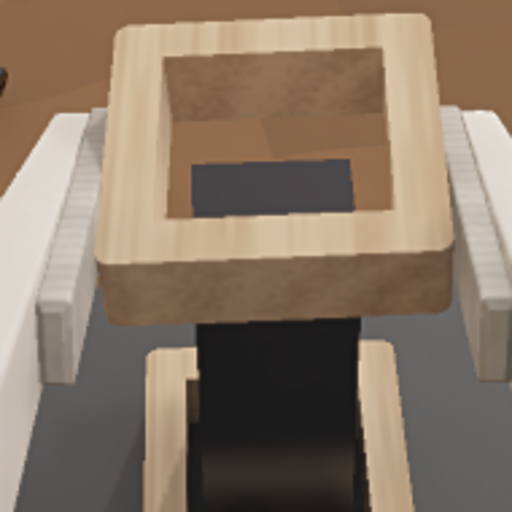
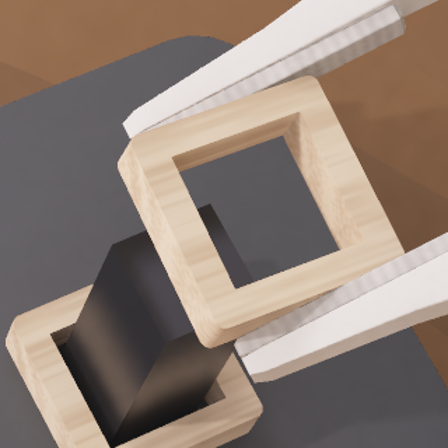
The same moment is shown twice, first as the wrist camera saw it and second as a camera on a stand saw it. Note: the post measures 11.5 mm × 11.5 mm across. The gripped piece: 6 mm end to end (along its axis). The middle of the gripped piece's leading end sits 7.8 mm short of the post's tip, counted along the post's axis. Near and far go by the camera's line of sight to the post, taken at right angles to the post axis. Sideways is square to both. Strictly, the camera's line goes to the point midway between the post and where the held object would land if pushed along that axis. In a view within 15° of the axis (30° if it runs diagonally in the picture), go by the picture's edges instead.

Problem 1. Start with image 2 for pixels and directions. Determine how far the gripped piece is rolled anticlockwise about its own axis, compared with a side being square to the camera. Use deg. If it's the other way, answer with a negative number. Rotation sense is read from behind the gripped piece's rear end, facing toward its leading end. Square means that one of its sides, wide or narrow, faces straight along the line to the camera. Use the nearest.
-30
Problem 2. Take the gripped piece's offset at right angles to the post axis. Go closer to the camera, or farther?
Closer.
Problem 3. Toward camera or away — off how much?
4 mm away from the camera.
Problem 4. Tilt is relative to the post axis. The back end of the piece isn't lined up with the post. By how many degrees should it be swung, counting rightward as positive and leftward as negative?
-3°
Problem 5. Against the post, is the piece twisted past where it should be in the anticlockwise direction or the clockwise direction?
clockwise
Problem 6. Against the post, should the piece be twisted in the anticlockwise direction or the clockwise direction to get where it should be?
anticlockwise
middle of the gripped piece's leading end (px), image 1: (278, 195)
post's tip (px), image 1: (274, 218)
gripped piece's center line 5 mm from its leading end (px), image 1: (273, 141)
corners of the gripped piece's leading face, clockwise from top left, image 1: (126, 91), (429, 78), (453, 316), (105, 330)
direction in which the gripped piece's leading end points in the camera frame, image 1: [0.05, 0.73, 0.68]
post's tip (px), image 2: (188, 272)
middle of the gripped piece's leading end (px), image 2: (251, 221)
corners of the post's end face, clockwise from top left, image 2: (112, 244), (210, 203), (264, 299), (165, 343)
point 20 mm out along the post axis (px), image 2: (232, 190)
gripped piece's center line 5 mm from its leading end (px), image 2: (265, 202)
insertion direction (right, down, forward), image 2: [-0.15, 0.45, 0.88]
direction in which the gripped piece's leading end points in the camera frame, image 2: [-0.19, 0.41, 0.89]
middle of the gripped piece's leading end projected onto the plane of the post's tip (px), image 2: (233, 252)
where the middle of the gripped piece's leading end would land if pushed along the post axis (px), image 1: (278, 276)
